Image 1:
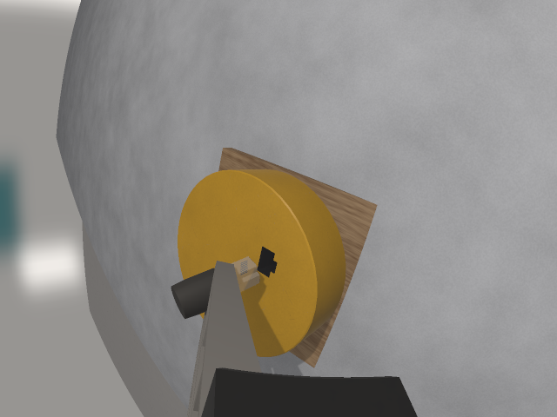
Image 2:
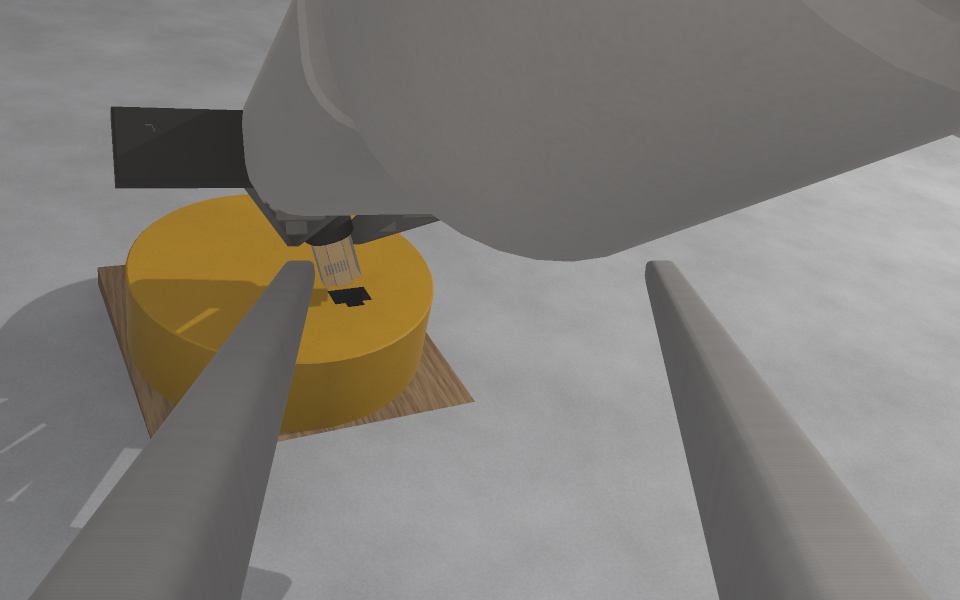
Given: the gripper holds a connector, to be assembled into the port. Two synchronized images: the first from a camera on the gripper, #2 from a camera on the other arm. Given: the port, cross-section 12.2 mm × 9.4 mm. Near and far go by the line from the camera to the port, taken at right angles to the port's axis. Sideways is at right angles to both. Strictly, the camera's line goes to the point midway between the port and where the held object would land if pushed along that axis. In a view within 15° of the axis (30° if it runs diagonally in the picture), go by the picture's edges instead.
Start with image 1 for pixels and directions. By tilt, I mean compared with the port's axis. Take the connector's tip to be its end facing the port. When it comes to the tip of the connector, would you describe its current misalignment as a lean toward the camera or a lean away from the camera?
Toward
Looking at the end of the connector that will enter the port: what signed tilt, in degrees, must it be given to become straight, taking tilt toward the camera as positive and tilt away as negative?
-20.6°
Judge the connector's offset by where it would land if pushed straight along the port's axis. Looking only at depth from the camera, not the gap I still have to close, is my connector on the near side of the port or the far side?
It's on the far side.
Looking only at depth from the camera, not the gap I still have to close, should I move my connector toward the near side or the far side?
Toward the near side.
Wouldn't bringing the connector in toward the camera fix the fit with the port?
Yes
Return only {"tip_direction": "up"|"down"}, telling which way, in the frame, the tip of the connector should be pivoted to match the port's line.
{"tip_direction": "down"}
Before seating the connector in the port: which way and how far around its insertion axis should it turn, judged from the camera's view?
counterclockwise 6.6°
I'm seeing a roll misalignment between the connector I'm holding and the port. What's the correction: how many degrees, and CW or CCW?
6.6° CCW
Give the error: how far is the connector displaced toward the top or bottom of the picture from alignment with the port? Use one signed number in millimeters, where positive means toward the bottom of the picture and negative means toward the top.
+1.4 mm
